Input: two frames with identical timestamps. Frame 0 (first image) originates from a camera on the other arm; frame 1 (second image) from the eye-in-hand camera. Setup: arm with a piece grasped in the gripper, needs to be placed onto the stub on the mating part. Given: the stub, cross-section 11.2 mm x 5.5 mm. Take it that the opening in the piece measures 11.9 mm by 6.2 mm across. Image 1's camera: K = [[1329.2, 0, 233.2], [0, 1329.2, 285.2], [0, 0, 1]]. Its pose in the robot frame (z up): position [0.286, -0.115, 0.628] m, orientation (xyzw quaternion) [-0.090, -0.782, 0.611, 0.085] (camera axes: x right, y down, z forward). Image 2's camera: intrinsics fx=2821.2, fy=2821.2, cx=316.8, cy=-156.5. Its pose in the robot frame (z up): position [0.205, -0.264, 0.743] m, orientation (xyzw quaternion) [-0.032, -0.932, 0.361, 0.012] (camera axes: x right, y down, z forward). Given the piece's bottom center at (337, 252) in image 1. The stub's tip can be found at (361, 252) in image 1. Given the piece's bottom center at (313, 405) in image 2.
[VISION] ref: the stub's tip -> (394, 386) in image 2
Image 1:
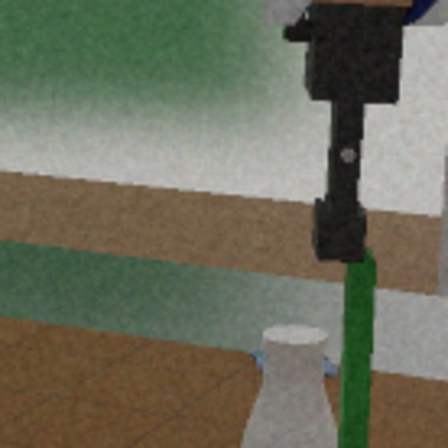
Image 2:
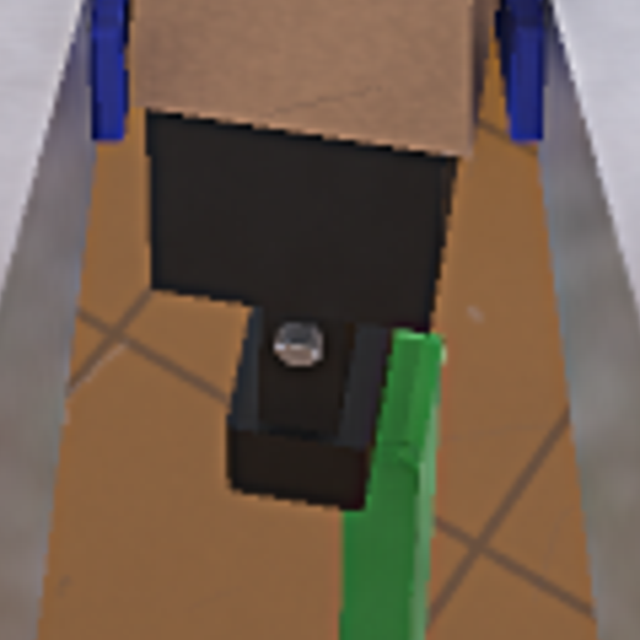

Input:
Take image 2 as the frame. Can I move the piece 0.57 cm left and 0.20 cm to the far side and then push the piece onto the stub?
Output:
Not yet. That move goes the wrong way. Swing the piece's back end 3 deg to the far side, pivoting on its bottom. Move the piece 0.57 cm right and 0.20 cm to the far side. Then push it straight on.
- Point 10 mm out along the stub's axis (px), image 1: (363, 205)
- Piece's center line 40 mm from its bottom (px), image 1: (351, 57)
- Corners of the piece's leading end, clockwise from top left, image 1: (311, 242), (356, 244), (364, 263), (316, 261)
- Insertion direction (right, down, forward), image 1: [-0.02, 0.97, 0.24]
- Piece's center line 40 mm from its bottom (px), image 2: (325, 79)
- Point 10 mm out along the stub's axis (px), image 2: (397, 309)
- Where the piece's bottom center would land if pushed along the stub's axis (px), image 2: (313, 410)
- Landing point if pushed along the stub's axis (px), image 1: (337, 255)
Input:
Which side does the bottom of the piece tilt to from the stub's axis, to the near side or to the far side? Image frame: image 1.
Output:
Far side
